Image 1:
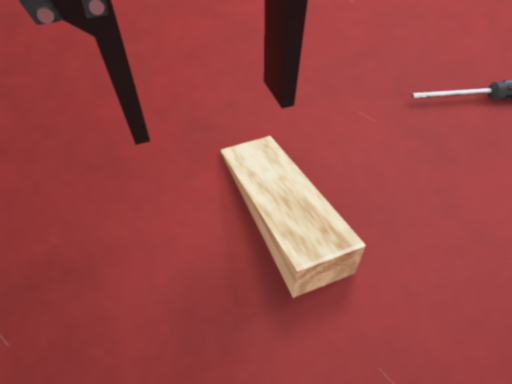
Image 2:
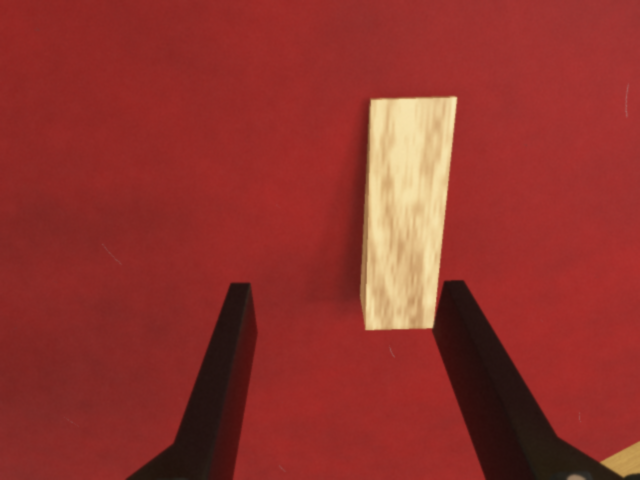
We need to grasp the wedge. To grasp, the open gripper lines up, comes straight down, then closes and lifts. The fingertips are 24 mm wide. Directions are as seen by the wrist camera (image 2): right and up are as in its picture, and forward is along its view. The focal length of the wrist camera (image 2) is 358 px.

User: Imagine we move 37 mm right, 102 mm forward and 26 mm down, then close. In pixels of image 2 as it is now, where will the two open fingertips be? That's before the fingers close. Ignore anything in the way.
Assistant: (344, 319) and (444, 318)

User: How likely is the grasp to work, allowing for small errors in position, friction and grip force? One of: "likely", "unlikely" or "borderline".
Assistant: borderline
